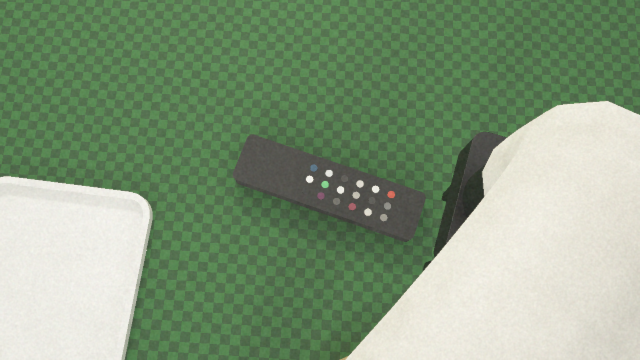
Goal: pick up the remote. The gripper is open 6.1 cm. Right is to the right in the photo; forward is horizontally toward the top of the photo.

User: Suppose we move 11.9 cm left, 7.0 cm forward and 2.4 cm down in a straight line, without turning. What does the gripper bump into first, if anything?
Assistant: The remote
